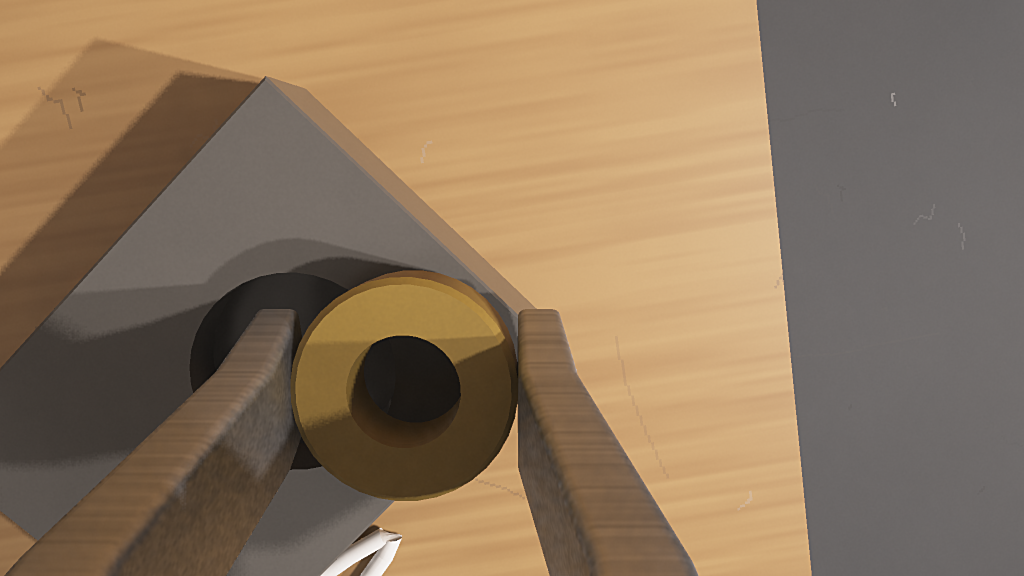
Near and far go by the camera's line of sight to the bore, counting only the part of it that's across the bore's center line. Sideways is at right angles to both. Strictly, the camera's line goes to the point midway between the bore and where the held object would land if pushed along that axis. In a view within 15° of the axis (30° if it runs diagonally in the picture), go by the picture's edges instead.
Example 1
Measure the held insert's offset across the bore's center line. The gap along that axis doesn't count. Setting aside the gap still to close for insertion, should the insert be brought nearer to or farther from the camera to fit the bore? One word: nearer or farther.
farther
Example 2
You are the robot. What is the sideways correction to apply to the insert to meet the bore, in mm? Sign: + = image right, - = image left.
-20 mm
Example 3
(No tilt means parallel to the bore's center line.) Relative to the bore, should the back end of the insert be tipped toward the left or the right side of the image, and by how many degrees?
Toward the right side, 4 degrees
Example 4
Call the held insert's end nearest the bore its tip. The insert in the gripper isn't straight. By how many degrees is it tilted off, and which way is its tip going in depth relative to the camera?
3°, tip away from the camera
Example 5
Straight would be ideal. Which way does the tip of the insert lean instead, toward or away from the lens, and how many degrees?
Away from the lens, 3°
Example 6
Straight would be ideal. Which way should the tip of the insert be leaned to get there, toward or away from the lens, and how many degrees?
Toward the lens, 3°
